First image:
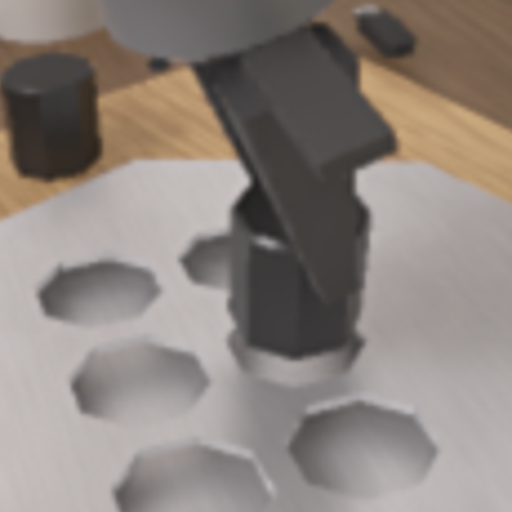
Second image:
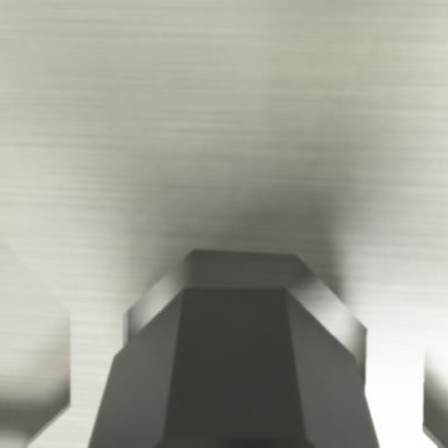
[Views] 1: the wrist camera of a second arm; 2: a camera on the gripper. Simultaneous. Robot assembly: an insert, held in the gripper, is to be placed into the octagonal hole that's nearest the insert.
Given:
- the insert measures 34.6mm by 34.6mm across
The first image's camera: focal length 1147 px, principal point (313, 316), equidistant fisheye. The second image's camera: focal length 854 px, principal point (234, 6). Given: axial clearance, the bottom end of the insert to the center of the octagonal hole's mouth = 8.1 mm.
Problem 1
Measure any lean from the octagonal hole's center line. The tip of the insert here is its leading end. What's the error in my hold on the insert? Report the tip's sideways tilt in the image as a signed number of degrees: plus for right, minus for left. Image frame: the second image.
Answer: -6°
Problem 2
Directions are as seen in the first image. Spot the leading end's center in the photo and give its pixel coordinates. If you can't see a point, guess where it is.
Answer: (294, 317)
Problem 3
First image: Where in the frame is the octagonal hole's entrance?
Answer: (295, 340)
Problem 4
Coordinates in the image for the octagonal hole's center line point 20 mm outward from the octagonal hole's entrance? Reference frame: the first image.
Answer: (295, 283)
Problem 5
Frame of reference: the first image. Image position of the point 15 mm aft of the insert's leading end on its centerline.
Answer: (296, 277)
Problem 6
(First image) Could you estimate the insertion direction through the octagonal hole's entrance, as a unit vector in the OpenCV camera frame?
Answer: [-0.02, 0.80, 0.60]
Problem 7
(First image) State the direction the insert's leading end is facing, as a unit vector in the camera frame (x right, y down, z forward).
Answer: [-0.06, 0.73, 0.68]
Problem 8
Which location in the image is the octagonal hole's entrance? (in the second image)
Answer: (242, 370)
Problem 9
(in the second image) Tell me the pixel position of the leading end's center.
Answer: (234, 399)
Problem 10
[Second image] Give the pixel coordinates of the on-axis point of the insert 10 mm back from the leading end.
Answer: (234, 439)
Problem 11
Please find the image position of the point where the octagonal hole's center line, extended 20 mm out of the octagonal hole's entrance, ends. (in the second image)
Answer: (227, 446)
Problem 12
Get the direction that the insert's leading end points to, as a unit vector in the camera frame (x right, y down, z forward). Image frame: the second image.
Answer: [0.00, -0.08, 1.00]
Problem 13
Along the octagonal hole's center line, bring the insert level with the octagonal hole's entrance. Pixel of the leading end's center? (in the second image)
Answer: (240, 371)
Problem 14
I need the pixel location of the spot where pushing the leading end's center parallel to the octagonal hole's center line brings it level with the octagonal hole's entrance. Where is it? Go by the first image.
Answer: (294, 340)
